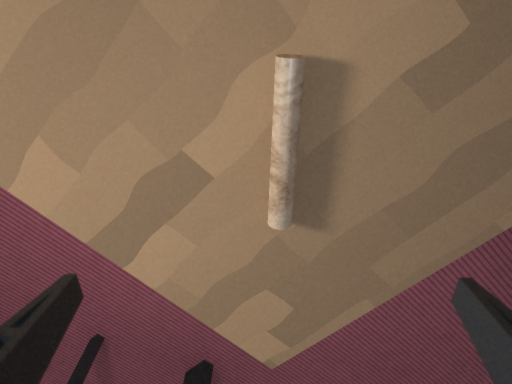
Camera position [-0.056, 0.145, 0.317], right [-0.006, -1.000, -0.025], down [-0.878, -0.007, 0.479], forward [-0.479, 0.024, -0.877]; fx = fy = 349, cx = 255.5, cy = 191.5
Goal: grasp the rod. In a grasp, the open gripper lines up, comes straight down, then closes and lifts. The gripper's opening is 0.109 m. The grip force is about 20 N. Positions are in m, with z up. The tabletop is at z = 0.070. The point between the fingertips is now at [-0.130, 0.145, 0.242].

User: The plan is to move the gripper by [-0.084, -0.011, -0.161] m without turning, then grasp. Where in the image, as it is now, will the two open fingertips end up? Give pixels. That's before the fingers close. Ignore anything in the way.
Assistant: [210, 221] and [345, 222]

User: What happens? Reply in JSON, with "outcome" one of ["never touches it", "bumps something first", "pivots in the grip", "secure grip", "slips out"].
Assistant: {"outcome": "secure grip"}
